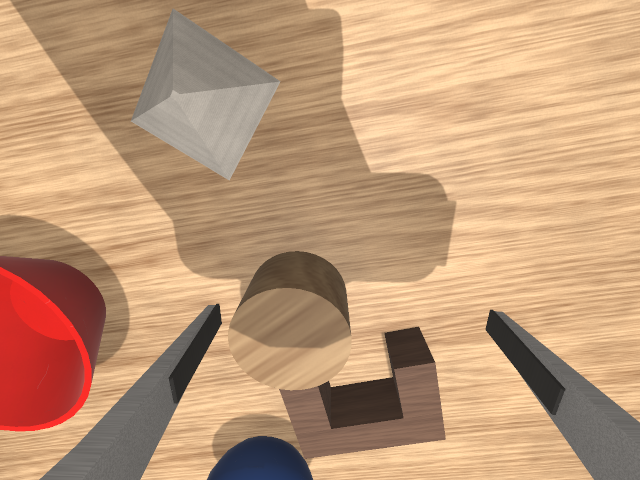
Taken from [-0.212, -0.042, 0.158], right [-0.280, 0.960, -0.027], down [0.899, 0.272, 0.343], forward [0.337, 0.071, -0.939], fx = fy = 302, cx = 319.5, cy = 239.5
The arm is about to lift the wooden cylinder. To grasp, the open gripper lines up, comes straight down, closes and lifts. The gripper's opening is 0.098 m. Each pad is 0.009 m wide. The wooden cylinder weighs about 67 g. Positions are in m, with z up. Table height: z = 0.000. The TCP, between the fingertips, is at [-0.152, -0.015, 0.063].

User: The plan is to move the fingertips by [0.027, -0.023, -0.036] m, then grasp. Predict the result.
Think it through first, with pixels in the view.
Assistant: Open fingertips: [191, 303] and [384, 307]
Their height above the table: 0.027 m
Way in: clear.
The fingers overlap it by 0.015 m from their tips.
Width at the pads: 0.056 m
Once gripped, the pads press on it about 15° from head-on.
Weight: about 67 g
Center of mass: [294, 316], 0.010 m horizontally from the middle of where it's gripped
The pads can hold that.
Answer: It's held firmly, and lifts cleanly.

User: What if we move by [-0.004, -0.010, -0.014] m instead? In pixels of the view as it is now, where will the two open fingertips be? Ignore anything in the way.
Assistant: [209, 279] and [451, 284]

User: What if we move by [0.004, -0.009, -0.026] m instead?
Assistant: [218, 282] and [434, 287]

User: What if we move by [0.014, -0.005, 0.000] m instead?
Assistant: [201, 339] and [457, 346]
